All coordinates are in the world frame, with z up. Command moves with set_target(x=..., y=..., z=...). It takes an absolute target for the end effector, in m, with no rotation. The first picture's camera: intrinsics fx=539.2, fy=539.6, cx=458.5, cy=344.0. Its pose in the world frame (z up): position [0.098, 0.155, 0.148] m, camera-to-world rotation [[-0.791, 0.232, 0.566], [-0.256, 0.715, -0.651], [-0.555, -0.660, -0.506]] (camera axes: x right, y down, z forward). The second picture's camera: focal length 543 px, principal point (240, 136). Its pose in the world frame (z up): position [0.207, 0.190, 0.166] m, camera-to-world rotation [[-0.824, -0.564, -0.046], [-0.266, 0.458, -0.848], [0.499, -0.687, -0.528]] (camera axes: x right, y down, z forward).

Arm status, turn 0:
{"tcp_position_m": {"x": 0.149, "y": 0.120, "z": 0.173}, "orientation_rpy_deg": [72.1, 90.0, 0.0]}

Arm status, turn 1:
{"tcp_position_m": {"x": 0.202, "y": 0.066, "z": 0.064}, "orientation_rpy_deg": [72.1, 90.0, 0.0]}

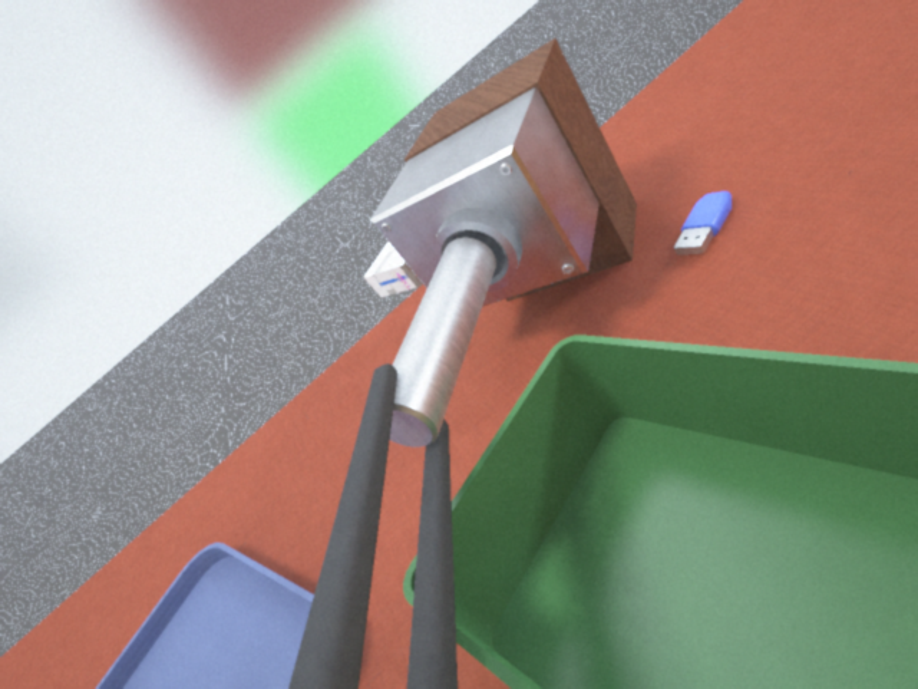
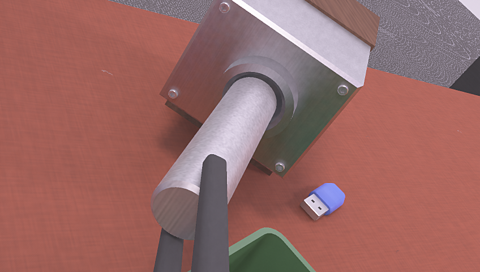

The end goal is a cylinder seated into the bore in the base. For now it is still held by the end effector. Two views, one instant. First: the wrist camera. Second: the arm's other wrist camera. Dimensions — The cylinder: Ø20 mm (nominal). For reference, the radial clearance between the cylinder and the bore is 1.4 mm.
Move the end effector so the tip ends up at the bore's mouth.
set_target(x=0.201, y=0.066, z=0.063)

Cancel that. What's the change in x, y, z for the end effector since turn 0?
{"x": 0.053, "y": -0.054, "z": -0.109}
